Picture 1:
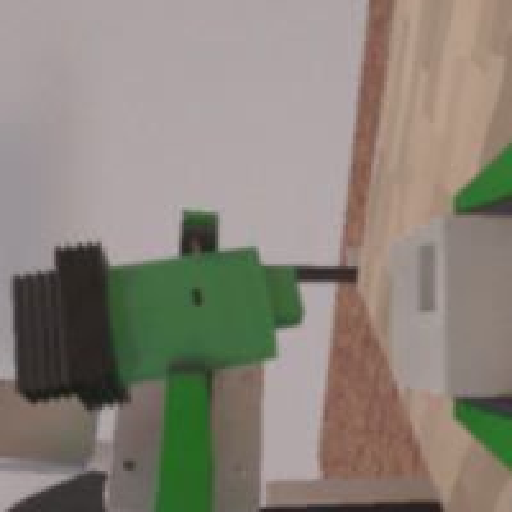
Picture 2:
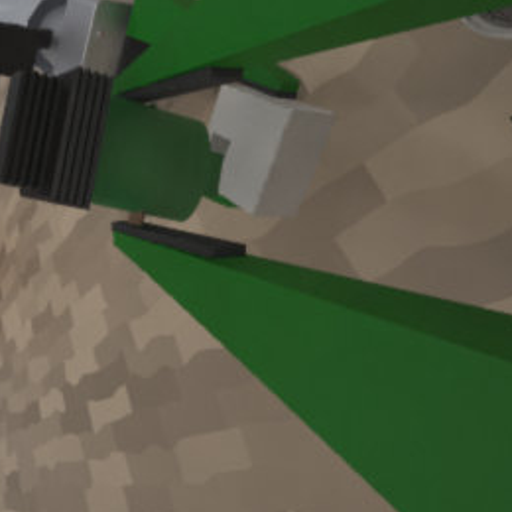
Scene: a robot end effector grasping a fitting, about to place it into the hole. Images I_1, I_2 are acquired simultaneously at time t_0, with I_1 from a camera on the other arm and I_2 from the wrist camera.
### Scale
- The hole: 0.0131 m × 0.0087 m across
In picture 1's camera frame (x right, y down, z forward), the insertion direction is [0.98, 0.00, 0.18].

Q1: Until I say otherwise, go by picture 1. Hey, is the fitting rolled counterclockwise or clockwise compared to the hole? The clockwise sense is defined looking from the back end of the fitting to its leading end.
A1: Counterclockwise

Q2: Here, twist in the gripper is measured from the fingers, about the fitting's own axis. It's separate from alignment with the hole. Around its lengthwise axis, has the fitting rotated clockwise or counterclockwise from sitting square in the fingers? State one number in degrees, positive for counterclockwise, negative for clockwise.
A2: 0

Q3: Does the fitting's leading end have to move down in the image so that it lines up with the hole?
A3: No

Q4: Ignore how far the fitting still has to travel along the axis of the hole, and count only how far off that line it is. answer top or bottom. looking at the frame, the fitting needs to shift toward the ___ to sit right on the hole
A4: top

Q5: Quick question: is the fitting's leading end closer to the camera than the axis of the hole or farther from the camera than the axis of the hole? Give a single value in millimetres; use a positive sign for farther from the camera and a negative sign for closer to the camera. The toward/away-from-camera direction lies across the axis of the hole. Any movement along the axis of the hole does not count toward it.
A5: +25

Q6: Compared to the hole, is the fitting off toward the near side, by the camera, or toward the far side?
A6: Toward the far side, 25 mm.

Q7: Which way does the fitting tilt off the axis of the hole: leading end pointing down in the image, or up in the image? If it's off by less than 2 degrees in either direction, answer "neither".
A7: Up
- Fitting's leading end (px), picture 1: [297, 295]
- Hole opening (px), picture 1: [426, 277]
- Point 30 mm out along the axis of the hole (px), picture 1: [271, 276]
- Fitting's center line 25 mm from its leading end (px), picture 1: [186, 313]
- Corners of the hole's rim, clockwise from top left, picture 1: [418, 246], [434, 240], [435, 311], [418, 312]
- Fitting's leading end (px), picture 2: [210, 176]
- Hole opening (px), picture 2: [215, 155]
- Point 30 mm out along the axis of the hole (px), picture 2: [134, 149]
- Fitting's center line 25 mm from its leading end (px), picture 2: [132, 156]
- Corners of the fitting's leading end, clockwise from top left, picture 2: [204, 156], [224, 155], [217, 197], [197, 195]
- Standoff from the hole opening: 21 mm
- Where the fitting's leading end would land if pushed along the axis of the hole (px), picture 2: [274, 180]
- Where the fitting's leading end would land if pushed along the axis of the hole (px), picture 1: [387, 295]

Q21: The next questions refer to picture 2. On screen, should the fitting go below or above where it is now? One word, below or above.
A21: above

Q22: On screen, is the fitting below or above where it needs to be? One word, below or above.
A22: below
